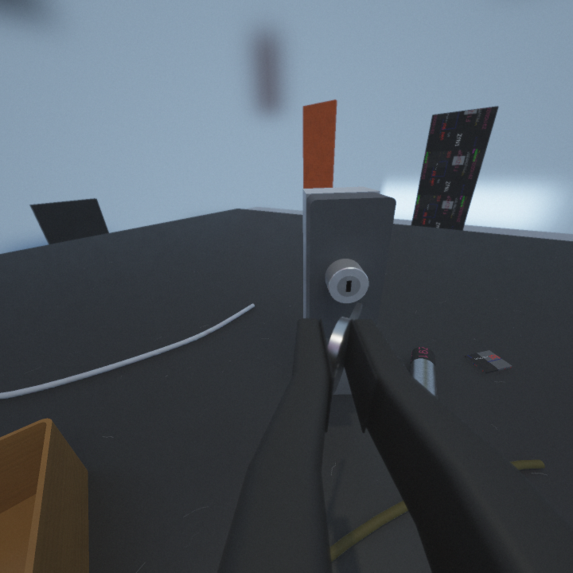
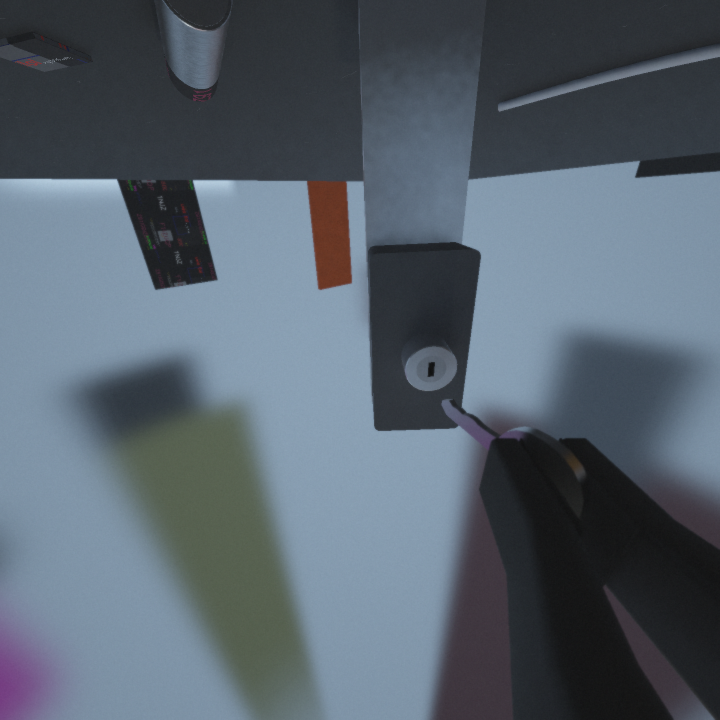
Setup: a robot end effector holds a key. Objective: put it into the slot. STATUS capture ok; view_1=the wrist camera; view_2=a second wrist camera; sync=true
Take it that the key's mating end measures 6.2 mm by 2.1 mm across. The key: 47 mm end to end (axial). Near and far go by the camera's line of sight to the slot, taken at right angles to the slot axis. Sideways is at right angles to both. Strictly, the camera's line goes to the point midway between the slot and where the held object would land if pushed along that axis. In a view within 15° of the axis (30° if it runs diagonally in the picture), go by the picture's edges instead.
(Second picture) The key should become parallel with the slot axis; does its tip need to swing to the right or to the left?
Right

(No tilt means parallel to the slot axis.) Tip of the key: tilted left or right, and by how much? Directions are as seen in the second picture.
Left by 23°

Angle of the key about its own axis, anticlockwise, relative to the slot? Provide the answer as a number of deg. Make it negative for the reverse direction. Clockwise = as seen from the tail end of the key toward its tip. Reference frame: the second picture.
-2

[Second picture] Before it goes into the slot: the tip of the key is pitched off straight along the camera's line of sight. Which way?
Toward the lens

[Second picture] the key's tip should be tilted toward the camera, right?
no
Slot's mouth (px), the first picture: [348, 286]
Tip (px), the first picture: [359, 306]
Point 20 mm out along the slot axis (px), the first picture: [358, 306]
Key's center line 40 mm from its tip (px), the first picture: [334, 363]
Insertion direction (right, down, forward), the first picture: [0.01, -0.44, 0.90]
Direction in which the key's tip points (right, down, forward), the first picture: [0.45, -0.38, 0.81]
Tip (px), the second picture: [444, 401]
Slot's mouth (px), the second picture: [431, 369]
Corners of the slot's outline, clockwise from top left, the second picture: [428, 362], [435, 362], [433, 376], [427, 376]
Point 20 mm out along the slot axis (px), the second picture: [443, 396]
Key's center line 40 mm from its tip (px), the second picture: [552, 489]
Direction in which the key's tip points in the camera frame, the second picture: [-0.44, -0.42, 0.79]
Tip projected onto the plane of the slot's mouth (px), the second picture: [431, 371]
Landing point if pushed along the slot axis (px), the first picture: [348, 284]
